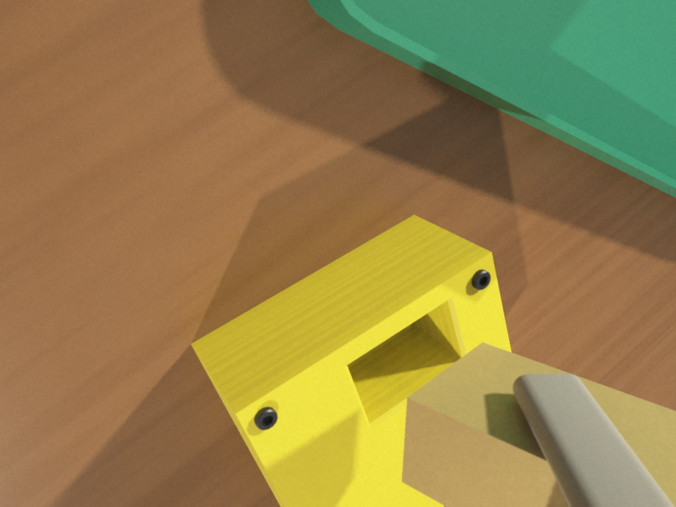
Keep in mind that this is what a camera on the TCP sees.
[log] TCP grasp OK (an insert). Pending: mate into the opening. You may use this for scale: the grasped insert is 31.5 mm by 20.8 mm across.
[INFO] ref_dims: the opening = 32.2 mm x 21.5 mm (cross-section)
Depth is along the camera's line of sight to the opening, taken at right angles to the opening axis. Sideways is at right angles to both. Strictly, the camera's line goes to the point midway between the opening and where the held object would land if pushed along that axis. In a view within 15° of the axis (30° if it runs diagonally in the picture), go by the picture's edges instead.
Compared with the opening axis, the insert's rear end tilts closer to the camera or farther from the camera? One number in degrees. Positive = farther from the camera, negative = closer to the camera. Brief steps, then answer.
If it were straight, the insert would be seen about 52° from end-on
It's seen about 67° from end-on
Its rear end leans 67 - 52 = 15° farther from the camera, so its tip points closer to the camera
=> 15

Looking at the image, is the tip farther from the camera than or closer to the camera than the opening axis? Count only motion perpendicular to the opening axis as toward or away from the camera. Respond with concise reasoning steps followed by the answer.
Tip at [444, 408], opening at [410, 364]
Gap along the axis ≈ 23.2 mm
Pushed straight in, it lands at [387, 359]
Its miss has a component of 20.8 px closer to the camera
Scale that way ≈ 2.71 px/mm
Offset = 20.8 / 2.71 = 7.7 mm
=> closer

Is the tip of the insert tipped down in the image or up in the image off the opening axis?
down

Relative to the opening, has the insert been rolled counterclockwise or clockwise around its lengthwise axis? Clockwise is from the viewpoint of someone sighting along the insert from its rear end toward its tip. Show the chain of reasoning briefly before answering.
Across its tip, its midline runs from [440, 446] to [447, 367]
Matched to the opening, that would run from [449, 436] to [438, 377]
So it's rolled about 21° clockwise
=> clockwise

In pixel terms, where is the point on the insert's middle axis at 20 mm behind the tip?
[528, 445]

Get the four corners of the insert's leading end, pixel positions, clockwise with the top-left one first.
[407, 397], [482, 342], [474, 416], [401, 481]

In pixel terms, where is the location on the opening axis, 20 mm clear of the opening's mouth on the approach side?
[459, 404]

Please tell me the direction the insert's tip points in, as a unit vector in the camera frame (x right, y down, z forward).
[-0.76, -0.23, 0.61]

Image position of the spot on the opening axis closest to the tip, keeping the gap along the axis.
[468, 411]

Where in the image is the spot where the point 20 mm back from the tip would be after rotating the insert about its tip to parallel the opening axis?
[507, 462]
